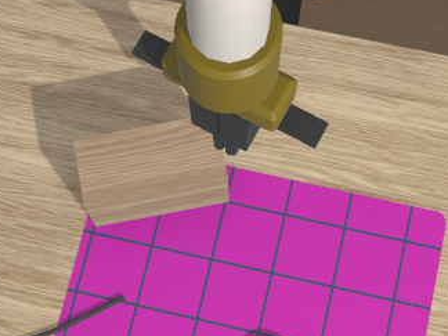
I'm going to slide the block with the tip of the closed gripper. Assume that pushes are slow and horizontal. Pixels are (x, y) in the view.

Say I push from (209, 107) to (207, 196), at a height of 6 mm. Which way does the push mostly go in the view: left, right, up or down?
down

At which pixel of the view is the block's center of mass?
(153, 171)

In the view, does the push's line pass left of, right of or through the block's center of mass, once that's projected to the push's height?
Right of it

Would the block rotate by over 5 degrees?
Yes.
